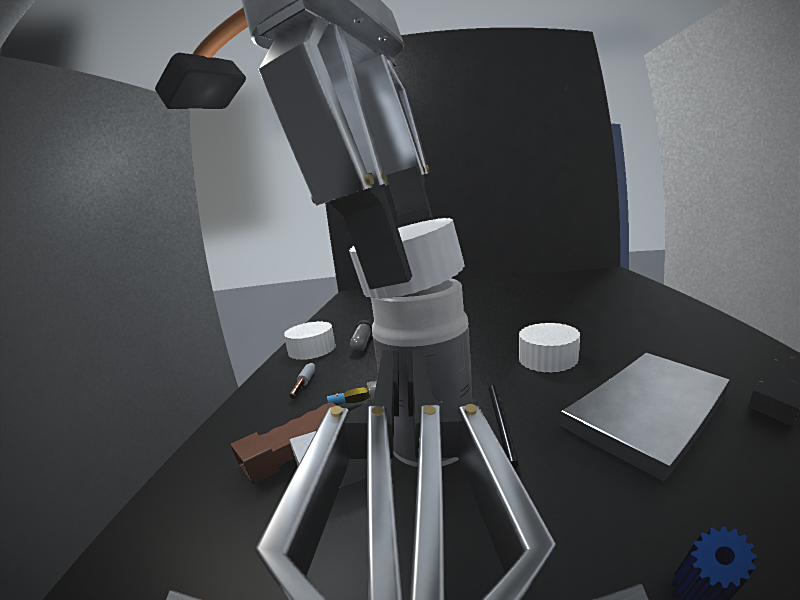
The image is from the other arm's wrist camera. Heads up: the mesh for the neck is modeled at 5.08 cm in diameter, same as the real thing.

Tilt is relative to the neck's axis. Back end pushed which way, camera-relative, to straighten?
Away from the camera.
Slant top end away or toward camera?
away
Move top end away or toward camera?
away
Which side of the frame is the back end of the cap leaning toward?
Left
